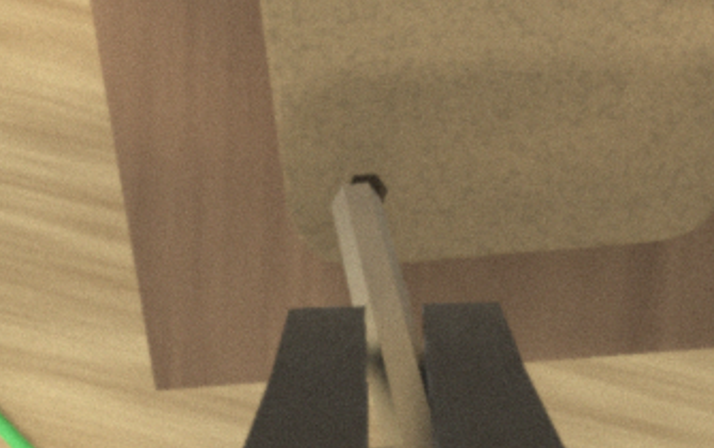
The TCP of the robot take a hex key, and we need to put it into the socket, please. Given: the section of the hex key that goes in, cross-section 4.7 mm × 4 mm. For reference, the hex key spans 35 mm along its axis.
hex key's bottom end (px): (355, 200)
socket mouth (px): (366, 192)
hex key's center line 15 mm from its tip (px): (382, 306)
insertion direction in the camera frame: [0.06, -0.23, 0.97]
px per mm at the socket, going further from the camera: 8.3
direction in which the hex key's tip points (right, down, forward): [-0.10, -0.43, 0.90]
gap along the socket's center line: 0.0198 m
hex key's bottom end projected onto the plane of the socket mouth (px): (357, 131)
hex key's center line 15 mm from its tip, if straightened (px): (353, 272)

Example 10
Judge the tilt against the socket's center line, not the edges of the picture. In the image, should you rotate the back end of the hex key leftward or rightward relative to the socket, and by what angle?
Leftward, 9°

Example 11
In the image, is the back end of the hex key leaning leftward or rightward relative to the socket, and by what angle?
Rightward, 9°

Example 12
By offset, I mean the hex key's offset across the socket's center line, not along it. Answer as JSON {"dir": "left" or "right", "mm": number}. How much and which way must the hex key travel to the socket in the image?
{"dir": "right", "mm": 1.1}

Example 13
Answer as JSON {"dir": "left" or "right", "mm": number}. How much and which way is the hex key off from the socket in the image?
{"dir": "left", "mm": 1.1}

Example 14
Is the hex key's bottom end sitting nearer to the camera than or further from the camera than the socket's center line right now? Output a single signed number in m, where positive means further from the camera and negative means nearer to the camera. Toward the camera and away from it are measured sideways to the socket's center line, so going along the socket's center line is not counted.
-0.0073

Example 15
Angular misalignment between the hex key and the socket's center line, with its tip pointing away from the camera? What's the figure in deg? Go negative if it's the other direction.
-12

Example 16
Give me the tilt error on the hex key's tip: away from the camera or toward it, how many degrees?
Toward the camera, 12°
